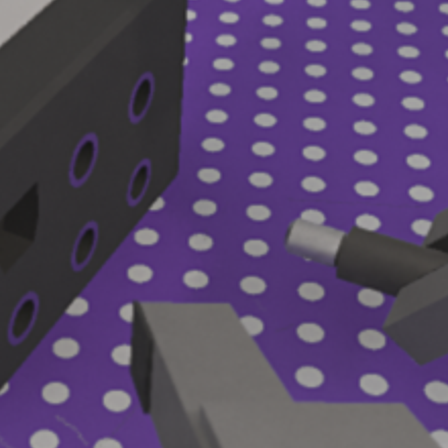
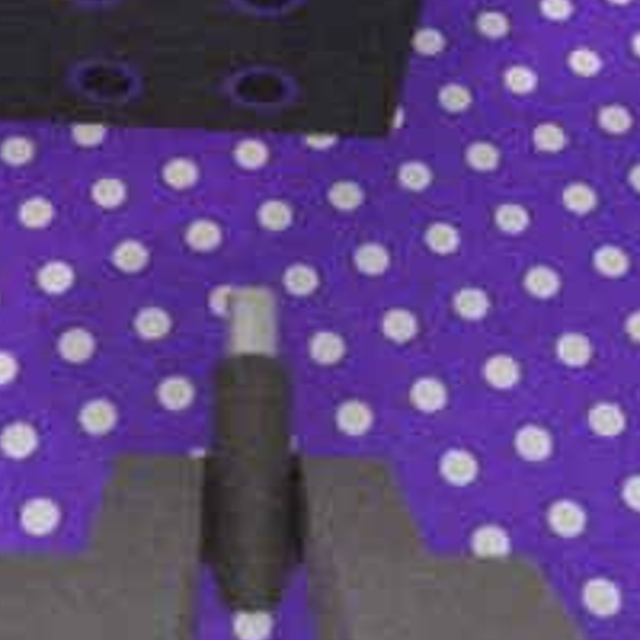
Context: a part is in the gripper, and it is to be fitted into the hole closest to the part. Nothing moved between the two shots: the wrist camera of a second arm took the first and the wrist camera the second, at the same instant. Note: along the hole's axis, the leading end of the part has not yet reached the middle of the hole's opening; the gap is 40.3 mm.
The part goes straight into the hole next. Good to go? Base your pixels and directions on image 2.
Not yet. Tilt the part's back end 2° left, pivoting on its tip. Then slide it straight in.
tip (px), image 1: x=288, y=233
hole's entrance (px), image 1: x=139, y=182
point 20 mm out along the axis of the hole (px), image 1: x=210, y=207
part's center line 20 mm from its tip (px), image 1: x=370, y=259
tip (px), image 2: x=252, y=291
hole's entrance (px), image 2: x=260, y=89
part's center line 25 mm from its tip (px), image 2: x=251, y=434
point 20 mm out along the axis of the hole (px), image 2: x=256, y=185
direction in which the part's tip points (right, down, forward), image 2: [0.00, -0.93, 0.36]
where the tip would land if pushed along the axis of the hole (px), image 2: x=260, y=89
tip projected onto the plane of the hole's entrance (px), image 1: x=139, y=182
